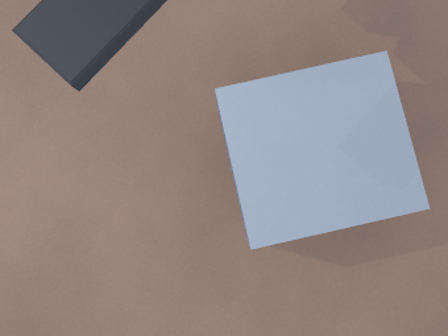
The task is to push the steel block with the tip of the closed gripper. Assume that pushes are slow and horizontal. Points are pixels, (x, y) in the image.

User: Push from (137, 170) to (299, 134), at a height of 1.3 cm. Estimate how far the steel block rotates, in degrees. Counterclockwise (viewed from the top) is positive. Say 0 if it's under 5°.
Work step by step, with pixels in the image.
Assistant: In the image, it goes mostly right.
The center of mass is at (311, 152).
The push's line passes above the center of mass.
Pushing right, above the center of mass, turns it clockwise.
Answer: -34
